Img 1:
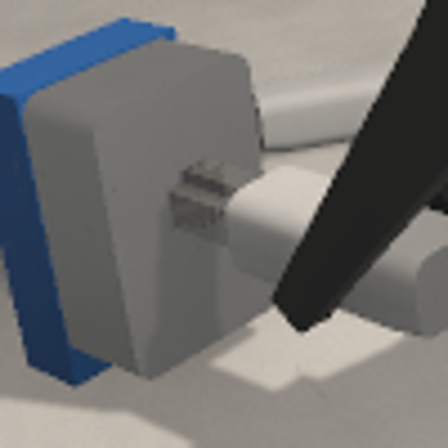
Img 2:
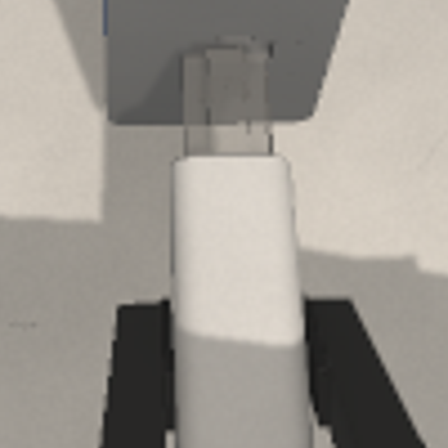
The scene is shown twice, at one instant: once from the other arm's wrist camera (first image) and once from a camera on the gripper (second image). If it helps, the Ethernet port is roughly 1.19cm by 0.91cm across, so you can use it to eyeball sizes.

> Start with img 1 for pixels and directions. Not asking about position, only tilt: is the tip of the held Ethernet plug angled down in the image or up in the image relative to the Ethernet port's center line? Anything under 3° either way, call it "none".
none
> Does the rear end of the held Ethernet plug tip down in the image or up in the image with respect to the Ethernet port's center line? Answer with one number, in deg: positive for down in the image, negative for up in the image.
1
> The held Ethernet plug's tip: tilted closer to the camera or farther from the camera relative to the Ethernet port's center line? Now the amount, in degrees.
0°
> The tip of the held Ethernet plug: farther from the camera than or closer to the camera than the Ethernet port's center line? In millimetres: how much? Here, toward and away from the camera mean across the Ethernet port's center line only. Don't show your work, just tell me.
Closer, 1.9 mm
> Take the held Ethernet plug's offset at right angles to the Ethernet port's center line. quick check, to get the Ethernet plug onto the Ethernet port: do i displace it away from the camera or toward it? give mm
away from the camera, 1.9 mm
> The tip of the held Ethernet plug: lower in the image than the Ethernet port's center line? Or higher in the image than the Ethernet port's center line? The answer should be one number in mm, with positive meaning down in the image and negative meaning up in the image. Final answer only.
-0.3
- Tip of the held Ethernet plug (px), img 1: [198, 195]
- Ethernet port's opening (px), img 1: [197, 197]
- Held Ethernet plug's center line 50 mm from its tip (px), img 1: [438, 279]
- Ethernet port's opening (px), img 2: [231, 53]
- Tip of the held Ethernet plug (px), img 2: [223, 62]
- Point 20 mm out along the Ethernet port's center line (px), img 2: [241, 195]
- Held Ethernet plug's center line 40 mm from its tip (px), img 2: [239, 379]
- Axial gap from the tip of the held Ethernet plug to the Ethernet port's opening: 2.0 mm
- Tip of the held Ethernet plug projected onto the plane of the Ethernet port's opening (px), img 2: [222, 49]
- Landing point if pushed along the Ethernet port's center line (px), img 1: [190, 192]
